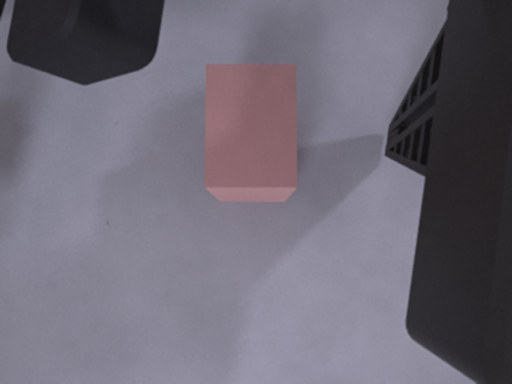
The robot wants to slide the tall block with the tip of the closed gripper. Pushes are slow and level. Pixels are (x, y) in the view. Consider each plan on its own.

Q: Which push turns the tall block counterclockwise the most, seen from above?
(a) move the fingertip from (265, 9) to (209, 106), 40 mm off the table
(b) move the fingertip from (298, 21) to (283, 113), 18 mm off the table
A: (a)
